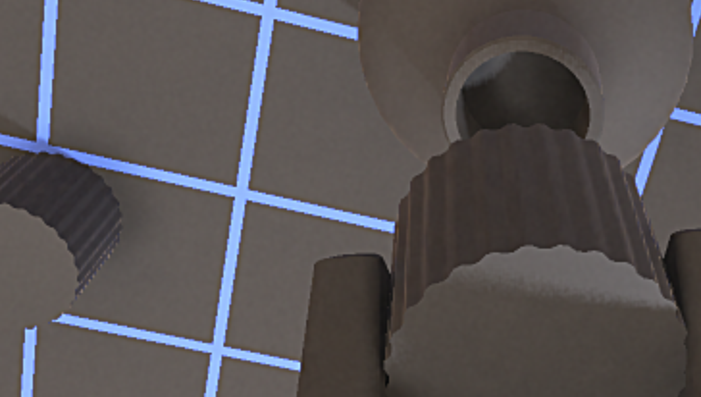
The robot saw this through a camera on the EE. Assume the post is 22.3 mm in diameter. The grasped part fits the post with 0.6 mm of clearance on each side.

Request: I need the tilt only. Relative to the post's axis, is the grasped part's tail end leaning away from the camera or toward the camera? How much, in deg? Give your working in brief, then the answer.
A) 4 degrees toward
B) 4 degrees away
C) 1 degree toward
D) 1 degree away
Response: Leading end at [522, 237]
20 mm back along its center line: [536, 345]
If it were straight, that would be at [518, 332]
The difference has a component of 12.8 px away from the camera
At about 8.64 px/mm, that's 12.8 / 8.64 = 1.5 mm
Its tail end leans asin(1.5 / 20) = 4° that way, so its leading end points toward the camera
=> B

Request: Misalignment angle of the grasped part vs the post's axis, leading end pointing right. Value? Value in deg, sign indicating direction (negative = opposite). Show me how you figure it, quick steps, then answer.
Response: Leading end at [522, 237]
20 mm back along its center line: [536, 345]
If it were straight, that would be at [518, 332]
The difference has a component of 17.8 px right
At about 10.23 px/mm, that's 17.8 / 10.23 = 1.7 mm
Its tail end leans asin(1.7 / 20) = 5° that way, so its leading end points left
=> -5

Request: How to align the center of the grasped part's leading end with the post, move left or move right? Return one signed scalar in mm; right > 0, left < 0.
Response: -0.6

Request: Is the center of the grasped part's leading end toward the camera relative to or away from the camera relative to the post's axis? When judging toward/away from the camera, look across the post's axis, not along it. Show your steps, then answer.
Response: Leading end at [522, 237], post at [523, 116]
Gap along the axis ≈ 27.2 mm
Pushed straight on, it lands at [525, 145]
Its miss has a component of 29.5 px away from the camera
Scale that way ≈ 6.8 px/mm
Offset = 29.5 / 6.8 = 4.3 mm
=> away

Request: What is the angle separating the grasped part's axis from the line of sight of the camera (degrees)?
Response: 32 degrees

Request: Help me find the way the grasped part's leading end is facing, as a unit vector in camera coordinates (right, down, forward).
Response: [-0.12, -0.50, 0.86]
